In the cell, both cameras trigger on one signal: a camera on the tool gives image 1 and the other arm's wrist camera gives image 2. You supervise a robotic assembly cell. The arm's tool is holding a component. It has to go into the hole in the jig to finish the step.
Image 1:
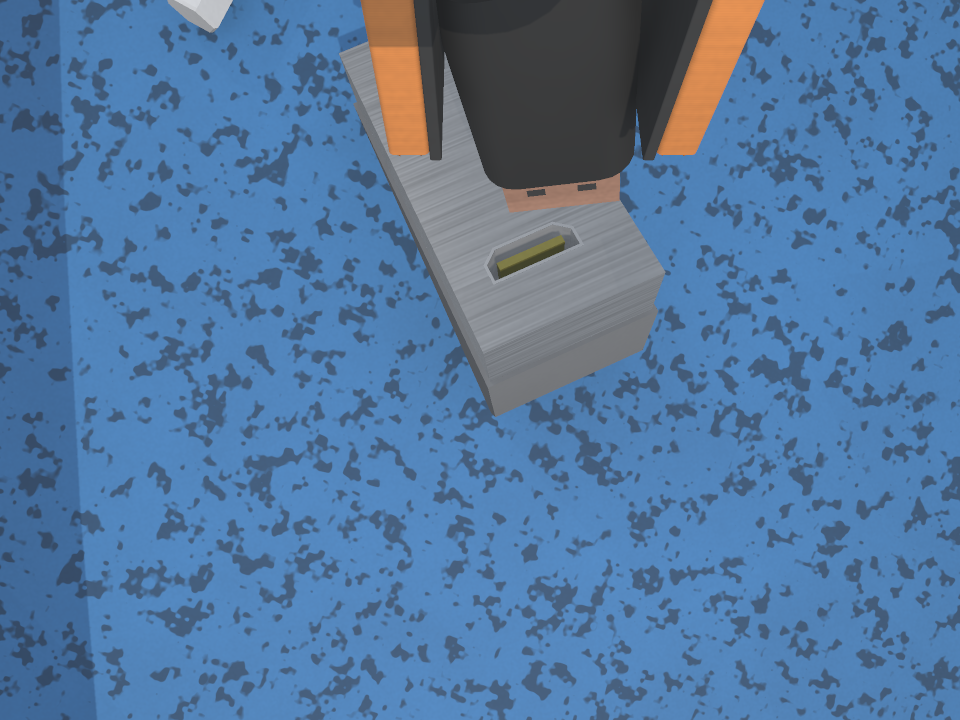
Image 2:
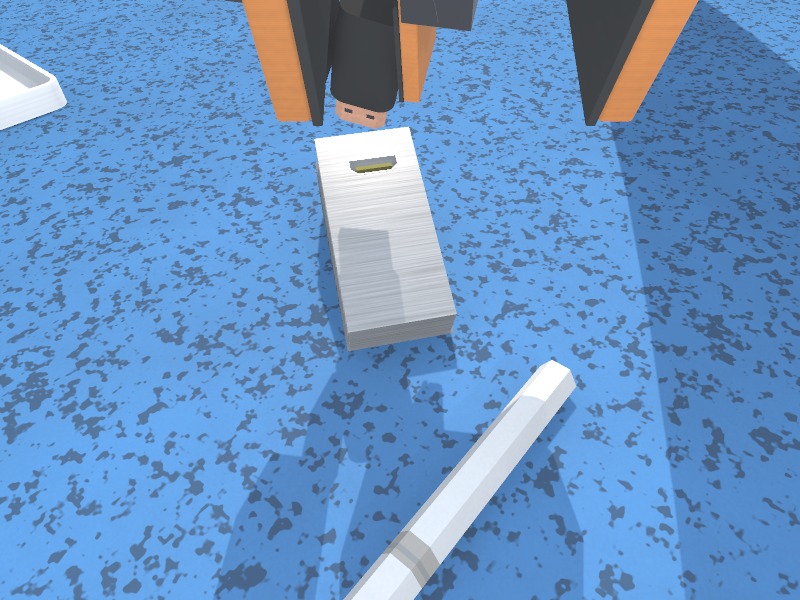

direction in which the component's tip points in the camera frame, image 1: [0.19, 0.29, 0.94]
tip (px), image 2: (359, 118)
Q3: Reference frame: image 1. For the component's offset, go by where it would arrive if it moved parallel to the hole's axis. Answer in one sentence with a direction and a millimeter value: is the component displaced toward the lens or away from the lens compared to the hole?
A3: It is displaced 1.5 mm toward the lens.
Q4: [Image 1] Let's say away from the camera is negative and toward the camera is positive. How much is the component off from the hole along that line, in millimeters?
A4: +1.5 mm
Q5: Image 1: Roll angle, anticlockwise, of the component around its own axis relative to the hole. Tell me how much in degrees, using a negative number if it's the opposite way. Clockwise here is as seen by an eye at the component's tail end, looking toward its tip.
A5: -24
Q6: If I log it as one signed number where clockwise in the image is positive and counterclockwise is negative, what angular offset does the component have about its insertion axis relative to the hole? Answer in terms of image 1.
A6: 24°
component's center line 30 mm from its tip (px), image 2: (372, 28)
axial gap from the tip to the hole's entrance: 17.4 mm
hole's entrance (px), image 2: (373, 164)
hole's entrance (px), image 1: (530, 249)
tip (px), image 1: (563, 192)
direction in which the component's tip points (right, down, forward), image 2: [-0.16, 0.41, 0.90]
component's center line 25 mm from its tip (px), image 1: (543, 50)
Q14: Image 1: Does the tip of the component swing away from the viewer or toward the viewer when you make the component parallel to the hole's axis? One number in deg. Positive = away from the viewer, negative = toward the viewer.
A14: -3
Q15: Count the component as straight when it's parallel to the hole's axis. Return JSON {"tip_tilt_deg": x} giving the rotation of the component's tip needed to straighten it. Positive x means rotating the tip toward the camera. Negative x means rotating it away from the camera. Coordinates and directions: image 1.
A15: {"tip_tilt_deg": 3}
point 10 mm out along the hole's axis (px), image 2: (373, 143)
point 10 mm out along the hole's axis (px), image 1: (529, 214)
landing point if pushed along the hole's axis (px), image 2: (360, 157)
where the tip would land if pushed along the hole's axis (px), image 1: (559, 258)
